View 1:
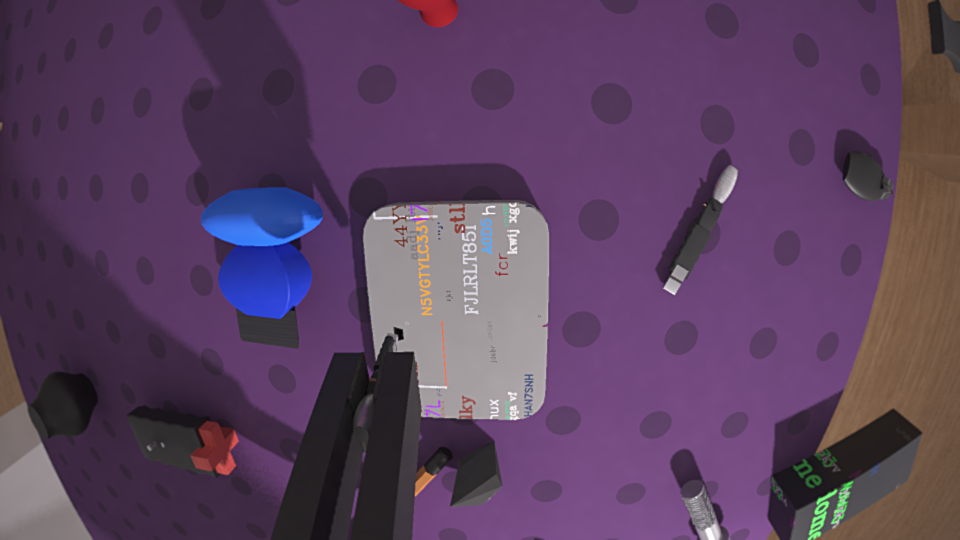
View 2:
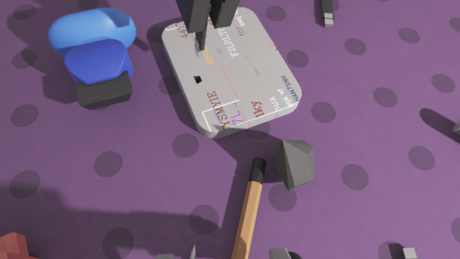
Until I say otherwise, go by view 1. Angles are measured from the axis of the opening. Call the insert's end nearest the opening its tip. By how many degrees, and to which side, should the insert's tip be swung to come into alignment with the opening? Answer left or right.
7 degrees, right

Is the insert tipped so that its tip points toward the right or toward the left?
Its tip points toward the left.

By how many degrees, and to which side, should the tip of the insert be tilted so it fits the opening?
7° to the right

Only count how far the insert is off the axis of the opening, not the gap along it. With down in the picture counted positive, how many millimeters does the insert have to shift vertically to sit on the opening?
4.8 mm

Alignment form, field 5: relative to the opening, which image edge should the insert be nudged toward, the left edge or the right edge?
Left edge

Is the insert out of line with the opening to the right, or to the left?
right

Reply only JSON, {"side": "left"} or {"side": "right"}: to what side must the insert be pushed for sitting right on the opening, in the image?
{"side": "left"}
